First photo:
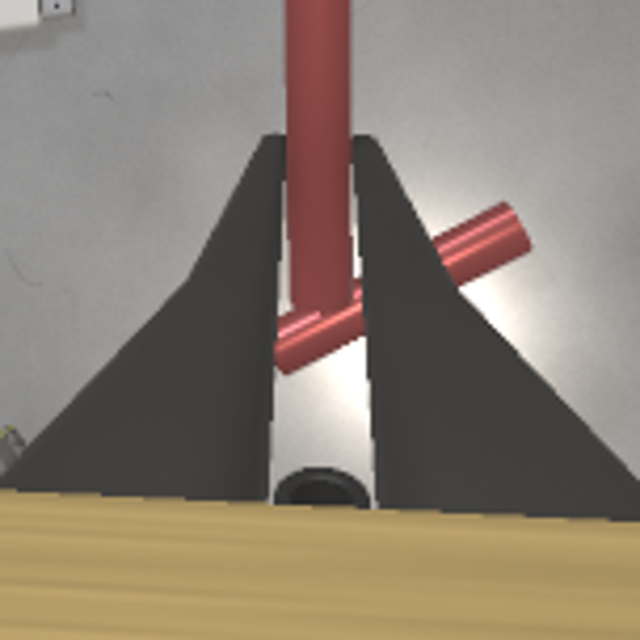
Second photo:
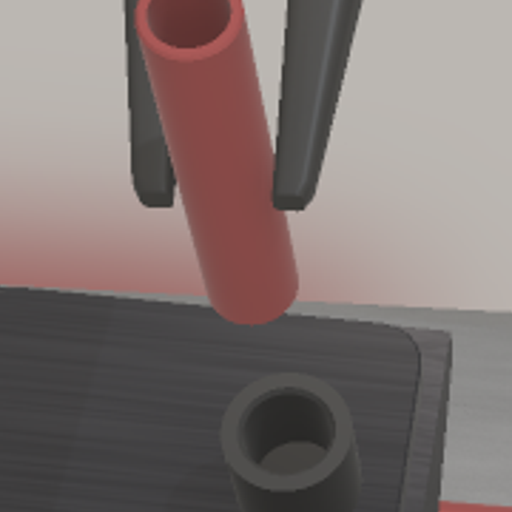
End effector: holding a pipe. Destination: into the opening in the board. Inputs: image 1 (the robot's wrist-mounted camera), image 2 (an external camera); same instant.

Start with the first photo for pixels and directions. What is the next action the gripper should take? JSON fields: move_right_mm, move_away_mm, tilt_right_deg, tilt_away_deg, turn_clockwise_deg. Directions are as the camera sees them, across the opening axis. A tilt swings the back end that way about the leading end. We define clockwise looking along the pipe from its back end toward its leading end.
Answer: {"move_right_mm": 0.0, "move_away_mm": 0.2, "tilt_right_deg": 0, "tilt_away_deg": 0, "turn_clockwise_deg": 0}

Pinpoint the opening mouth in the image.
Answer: (321, 499)

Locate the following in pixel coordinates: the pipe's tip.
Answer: (320, 297)

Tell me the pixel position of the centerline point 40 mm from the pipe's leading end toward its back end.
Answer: (318, 55)

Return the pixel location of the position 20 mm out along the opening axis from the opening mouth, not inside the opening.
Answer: (321, 389)

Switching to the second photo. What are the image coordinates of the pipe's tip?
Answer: (252, 283)

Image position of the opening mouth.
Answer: (286, 431)

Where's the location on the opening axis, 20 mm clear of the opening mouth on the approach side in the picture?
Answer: (268, 354)

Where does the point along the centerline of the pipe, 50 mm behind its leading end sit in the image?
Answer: (191, 25)

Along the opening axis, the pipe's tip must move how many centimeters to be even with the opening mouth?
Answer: 3.6 cm

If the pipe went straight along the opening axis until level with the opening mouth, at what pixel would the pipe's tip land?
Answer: (286, 429)

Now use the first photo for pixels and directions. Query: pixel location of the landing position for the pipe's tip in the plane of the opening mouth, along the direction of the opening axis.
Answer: (321, 500)
